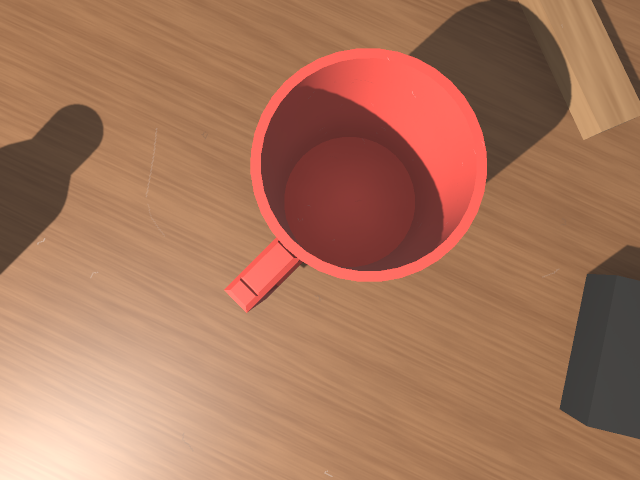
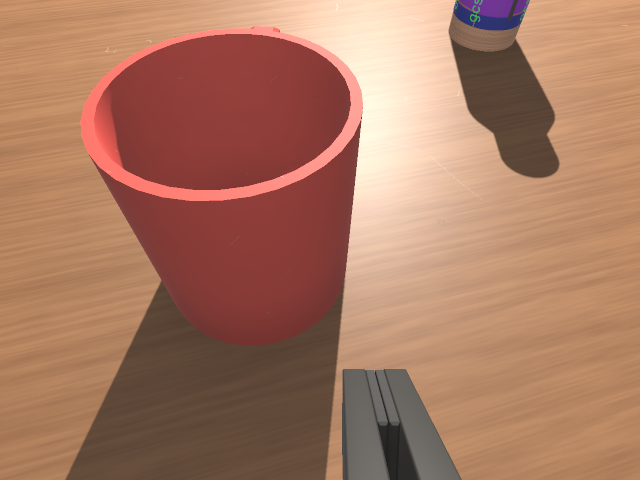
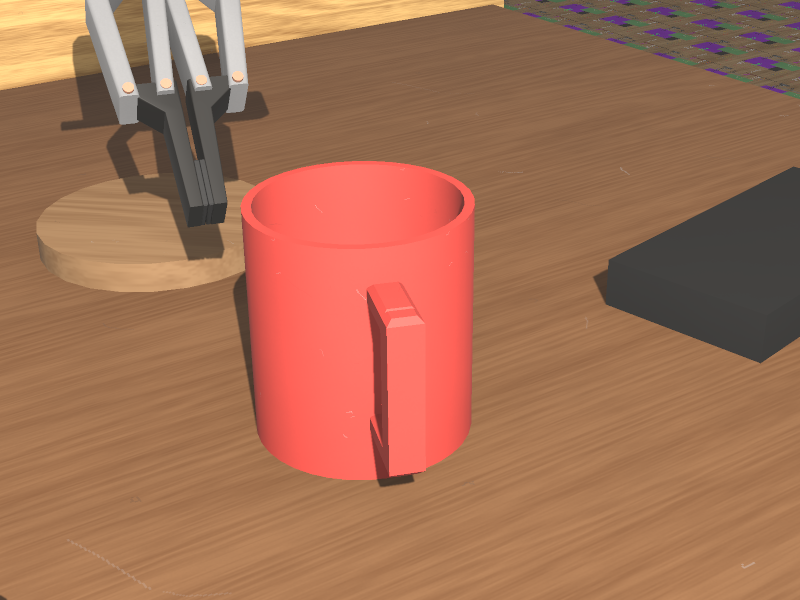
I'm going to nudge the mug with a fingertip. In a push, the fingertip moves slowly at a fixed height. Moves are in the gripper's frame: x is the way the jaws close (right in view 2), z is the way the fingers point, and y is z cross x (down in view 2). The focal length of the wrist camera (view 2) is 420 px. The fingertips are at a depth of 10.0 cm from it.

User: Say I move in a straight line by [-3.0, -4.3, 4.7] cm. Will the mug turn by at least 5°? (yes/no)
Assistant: no

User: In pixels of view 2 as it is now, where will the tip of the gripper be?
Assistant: [266, 203]

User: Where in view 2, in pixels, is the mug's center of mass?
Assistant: [250, 198]
